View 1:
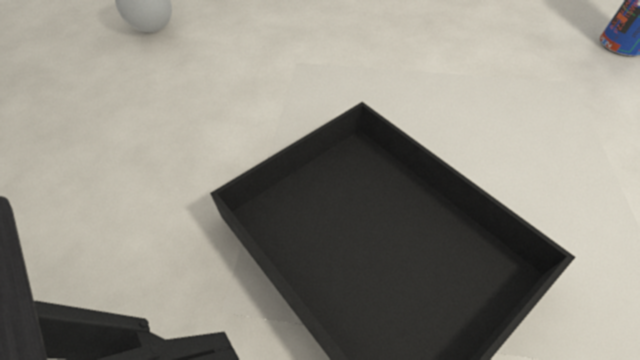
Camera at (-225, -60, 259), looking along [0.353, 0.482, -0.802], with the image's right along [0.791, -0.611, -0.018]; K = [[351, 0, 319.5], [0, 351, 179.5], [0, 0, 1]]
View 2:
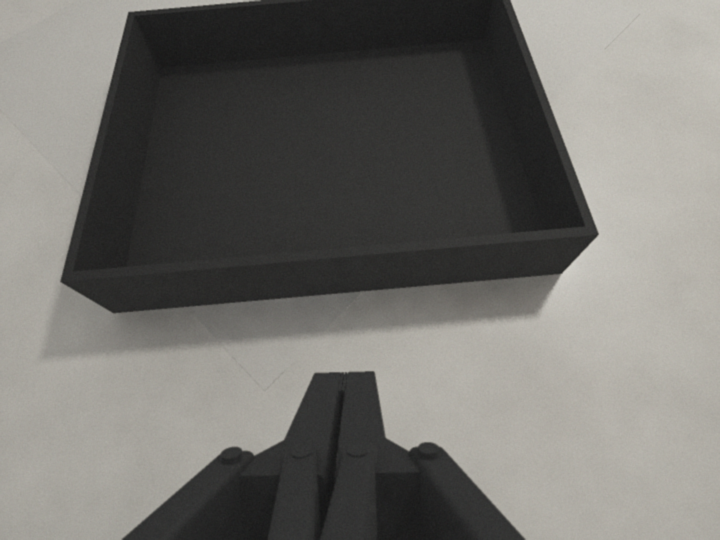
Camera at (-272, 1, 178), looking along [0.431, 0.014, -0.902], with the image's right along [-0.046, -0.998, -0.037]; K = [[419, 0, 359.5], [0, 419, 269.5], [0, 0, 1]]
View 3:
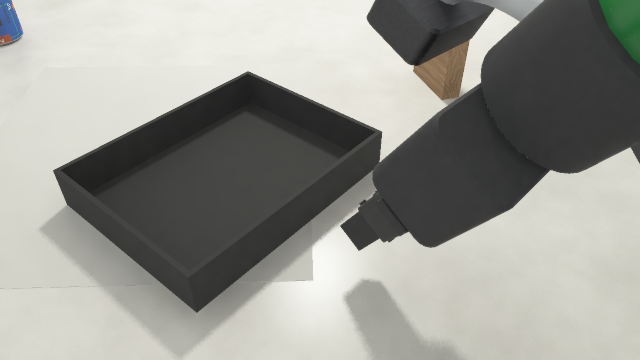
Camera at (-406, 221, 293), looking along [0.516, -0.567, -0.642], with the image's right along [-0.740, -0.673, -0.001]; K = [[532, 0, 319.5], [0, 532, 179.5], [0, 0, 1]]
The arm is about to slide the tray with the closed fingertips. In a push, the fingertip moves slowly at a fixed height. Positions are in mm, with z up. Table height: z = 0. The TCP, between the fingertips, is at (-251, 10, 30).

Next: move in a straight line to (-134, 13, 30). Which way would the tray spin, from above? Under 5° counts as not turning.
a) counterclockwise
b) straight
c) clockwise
b
